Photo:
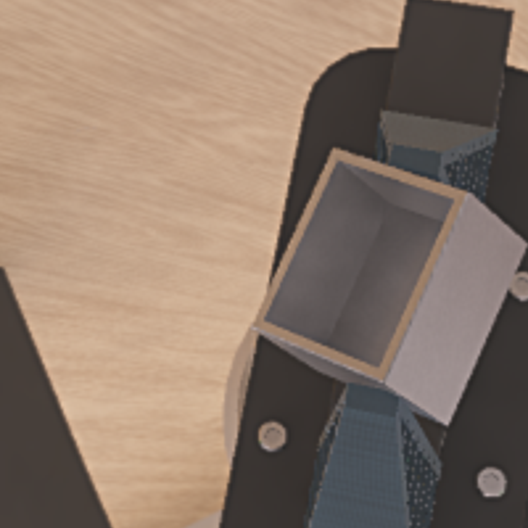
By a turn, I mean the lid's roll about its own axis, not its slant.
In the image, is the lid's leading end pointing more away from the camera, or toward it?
toward
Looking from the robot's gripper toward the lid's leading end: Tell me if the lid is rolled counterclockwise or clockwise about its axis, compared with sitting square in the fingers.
counterclockwise
